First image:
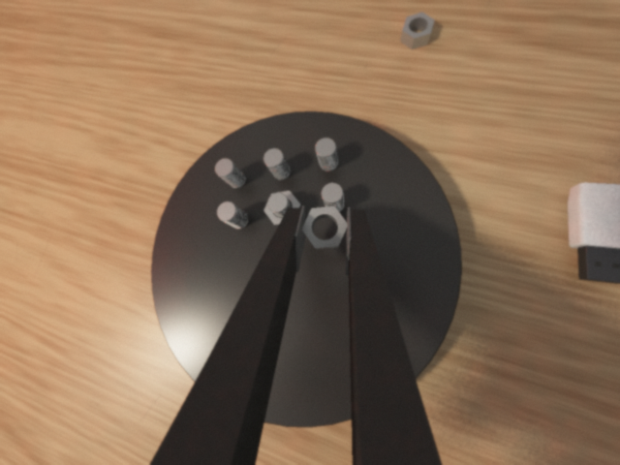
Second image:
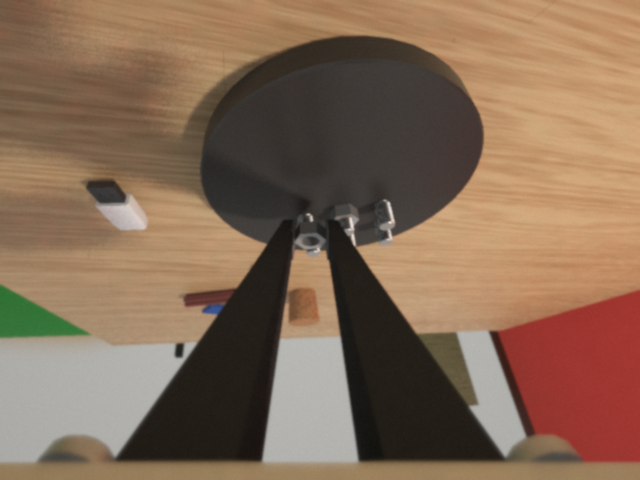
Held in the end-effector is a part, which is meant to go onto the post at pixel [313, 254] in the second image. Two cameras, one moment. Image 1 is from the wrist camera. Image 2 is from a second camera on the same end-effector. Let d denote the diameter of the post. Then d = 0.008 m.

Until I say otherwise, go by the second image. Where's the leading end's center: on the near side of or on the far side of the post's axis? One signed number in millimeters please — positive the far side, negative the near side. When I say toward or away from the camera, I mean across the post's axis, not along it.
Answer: -32.2
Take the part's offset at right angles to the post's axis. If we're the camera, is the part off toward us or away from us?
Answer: toward us
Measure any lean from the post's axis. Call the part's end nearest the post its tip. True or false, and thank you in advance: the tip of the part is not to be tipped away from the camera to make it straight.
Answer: True
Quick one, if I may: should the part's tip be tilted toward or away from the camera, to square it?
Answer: Toward
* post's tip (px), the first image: [325, 146]
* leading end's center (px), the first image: [325, 229]
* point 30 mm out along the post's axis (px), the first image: [313, 93]
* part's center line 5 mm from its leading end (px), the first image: [324, 227]
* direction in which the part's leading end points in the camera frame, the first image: [0.12, 0.13, 0.99]
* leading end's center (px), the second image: [310, 229]
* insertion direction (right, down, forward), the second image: [-0.08, -0.87, 0.48]
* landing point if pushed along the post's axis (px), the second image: [309, 224]
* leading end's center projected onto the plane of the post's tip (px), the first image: [326, 231]
